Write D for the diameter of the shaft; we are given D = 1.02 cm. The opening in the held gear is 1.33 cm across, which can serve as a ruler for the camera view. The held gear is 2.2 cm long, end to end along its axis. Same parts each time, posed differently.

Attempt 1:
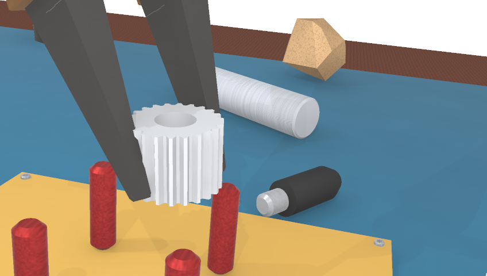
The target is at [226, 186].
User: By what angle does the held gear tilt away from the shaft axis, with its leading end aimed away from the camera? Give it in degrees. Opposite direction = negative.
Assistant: 3
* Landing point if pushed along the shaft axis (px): [174, 206]

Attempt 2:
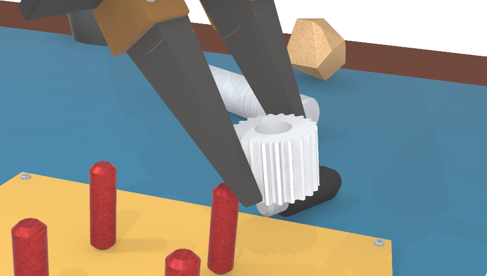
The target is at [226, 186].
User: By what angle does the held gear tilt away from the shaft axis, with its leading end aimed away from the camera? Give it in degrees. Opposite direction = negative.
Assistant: 1
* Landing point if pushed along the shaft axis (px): [276, 192]

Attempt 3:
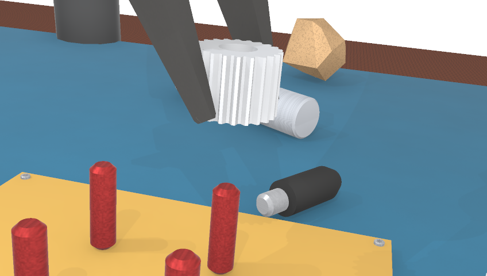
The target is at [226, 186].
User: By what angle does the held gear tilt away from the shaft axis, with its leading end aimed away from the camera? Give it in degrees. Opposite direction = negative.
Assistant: 0
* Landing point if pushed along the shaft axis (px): [226, 186]

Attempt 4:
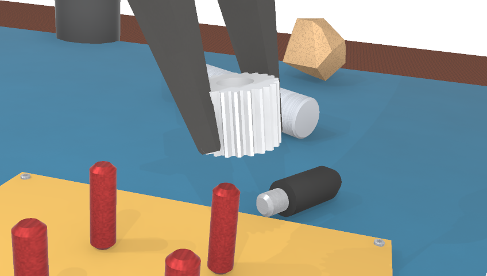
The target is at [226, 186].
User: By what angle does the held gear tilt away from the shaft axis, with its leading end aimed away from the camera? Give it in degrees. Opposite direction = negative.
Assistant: -2
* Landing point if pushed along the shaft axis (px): [235, 184]

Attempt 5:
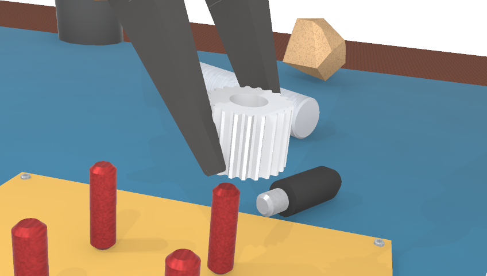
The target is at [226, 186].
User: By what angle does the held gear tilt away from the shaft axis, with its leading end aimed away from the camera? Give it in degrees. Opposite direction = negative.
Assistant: 3
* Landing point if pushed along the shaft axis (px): [239, 192]

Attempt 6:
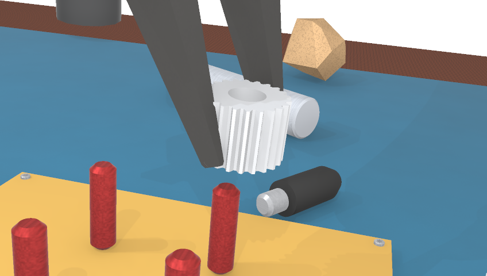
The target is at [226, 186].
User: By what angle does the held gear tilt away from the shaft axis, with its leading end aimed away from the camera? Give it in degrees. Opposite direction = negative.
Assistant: 5
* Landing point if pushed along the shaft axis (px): [236, 188]

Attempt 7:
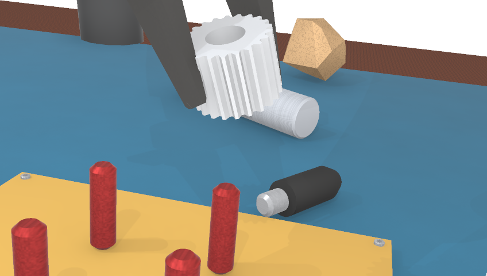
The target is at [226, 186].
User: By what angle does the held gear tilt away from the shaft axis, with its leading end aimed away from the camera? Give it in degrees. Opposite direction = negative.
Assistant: 16
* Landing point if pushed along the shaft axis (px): [230, 187]

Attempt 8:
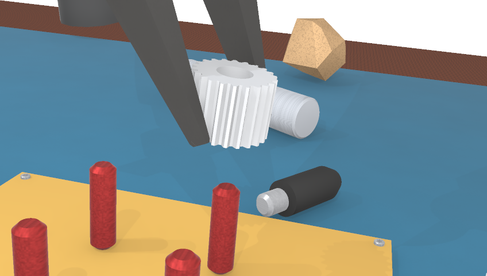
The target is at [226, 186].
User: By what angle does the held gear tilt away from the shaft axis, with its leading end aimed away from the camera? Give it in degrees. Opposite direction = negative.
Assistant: 4
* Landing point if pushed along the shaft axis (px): [222, 177]
